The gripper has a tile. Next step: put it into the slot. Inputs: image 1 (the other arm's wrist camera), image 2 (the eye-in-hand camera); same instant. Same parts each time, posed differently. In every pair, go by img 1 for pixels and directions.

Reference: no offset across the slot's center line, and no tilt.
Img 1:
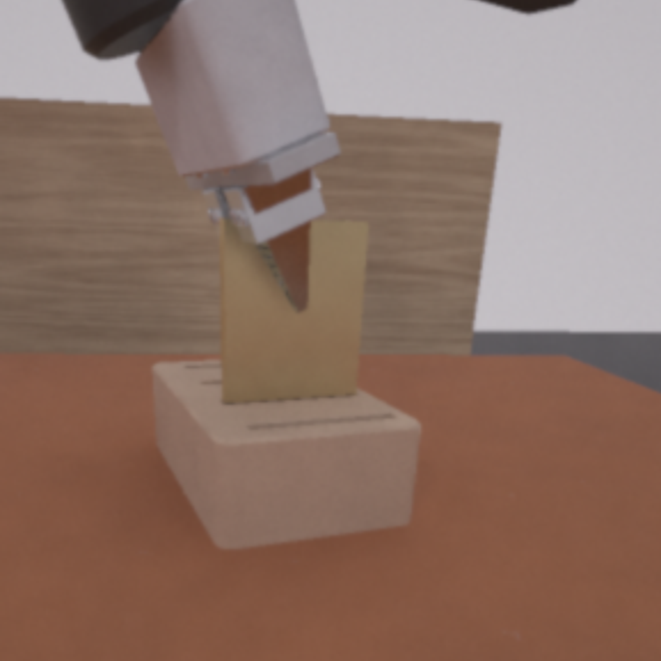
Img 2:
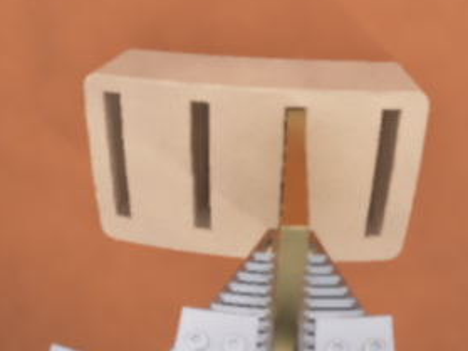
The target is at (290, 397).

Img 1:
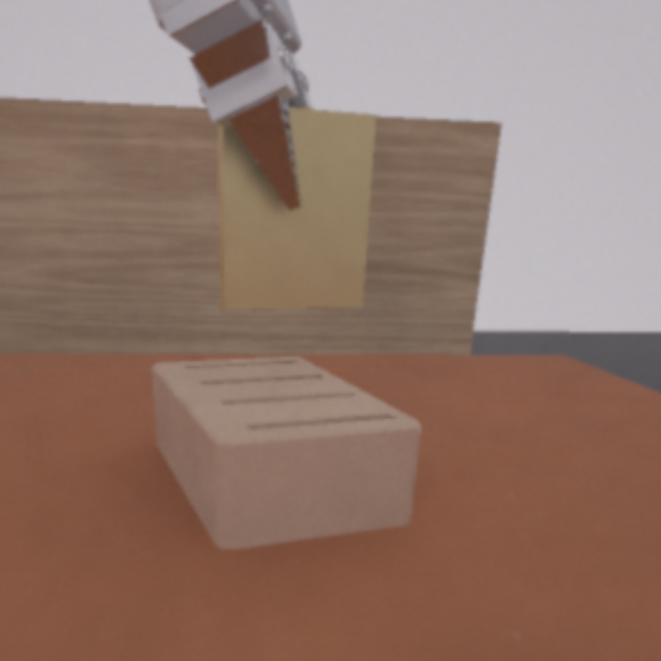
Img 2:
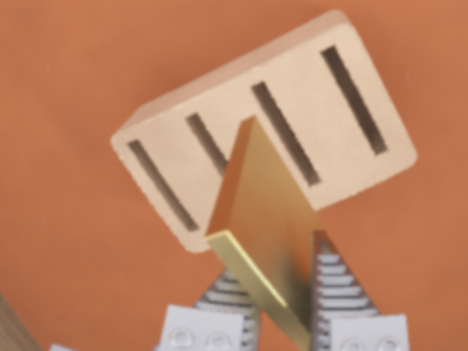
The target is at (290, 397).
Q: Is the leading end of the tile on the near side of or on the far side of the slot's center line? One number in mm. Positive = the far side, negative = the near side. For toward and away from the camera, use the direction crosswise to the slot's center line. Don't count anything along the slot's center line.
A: +0.1
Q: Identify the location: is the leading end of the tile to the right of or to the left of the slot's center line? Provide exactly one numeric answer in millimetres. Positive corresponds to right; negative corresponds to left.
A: 0.0
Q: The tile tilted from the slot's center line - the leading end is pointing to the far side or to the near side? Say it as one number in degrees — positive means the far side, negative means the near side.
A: 0
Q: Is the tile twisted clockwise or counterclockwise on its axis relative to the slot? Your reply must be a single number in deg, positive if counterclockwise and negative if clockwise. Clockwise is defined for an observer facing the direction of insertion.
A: 0
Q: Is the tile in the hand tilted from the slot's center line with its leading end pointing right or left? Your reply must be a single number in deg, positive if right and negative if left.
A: 0
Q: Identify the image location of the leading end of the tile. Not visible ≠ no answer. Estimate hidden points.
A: (293, 307)
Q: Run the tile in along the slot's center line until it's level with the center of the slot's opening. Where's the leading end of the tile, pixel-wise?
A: (290, 397)

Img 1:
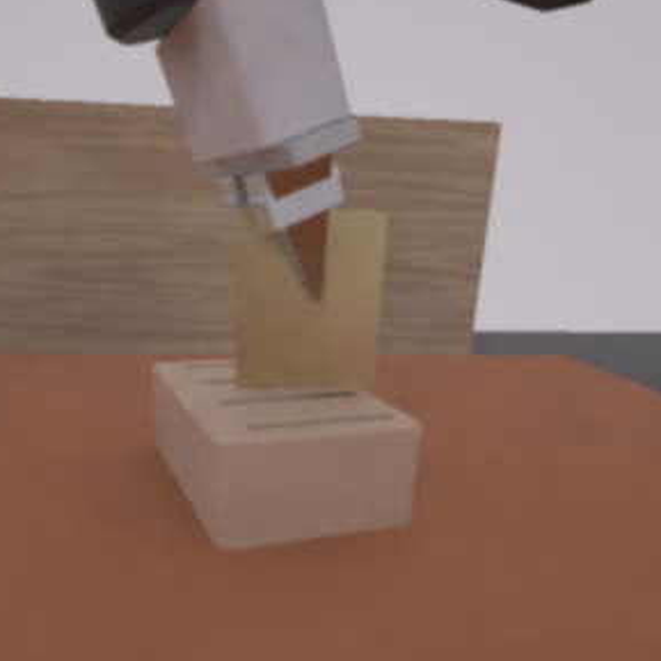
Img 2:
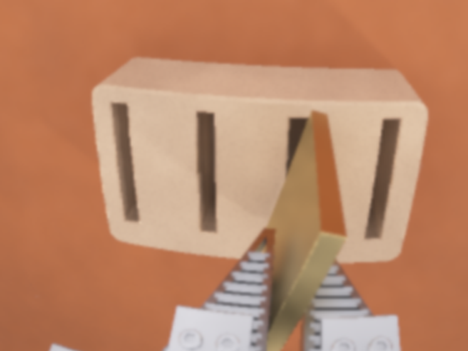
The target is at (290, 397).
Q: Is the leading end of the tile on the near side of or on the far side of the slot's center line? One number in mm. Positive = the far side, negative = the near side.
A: +2.5
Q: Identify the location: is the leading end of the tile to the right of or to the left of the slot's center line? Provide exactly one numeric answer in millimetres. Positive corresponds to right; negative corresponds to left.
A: +5.3
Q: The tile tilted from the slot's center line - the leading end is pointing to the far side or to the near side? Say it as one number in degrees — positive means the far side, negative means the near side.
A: 0
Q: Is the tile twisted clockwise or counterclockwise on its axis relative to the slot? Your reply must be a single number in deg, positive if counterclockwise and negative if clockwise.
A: -15
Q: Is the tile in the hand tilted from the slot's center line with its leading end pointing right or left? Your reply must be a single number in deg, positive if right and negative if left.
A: 0
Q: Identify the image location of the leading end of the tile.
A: (304, 387)
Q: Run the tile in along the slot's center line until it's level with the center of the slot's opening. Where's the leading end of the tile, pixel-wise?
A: (304, 396)

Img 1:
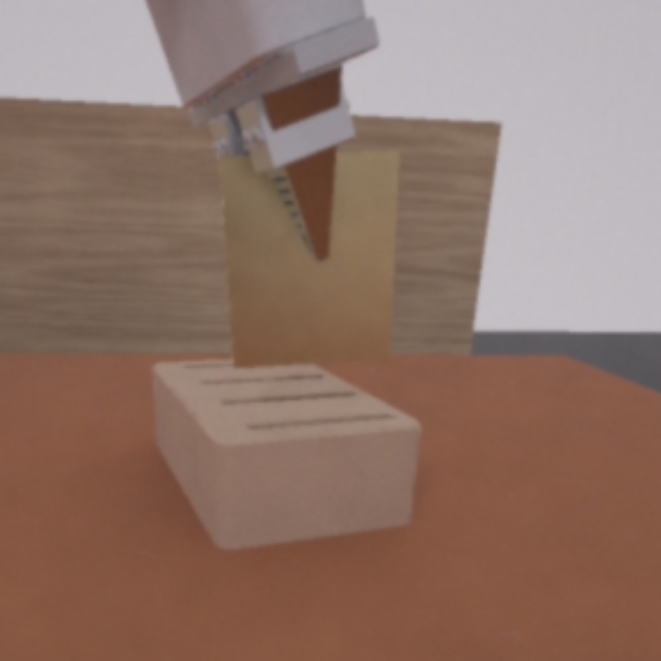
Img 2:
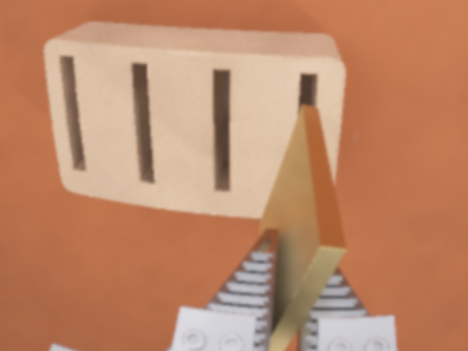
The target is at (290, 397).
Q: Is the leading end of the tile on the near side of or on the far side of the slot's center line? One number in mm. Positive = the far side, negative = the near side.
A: -24.9
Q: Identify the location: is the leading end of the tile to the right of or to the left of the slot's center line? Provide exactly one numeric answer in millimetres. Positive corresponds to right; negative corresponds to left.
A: +7.2
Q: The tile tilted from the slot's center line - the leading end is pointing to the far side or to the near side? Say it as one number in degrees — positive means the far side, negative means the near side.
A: +4
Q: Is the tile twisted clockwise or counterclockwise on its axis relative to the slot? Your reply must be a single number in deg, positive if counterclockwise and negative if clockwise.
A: -13
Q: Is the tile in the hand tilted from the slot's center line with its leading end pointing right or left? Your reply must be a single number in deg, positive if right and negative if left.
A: +3
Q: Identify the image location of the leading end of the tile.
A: (311, 362)
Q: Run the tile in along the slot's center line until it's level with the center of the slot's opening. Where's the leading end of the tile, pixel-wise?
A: (309, 416)
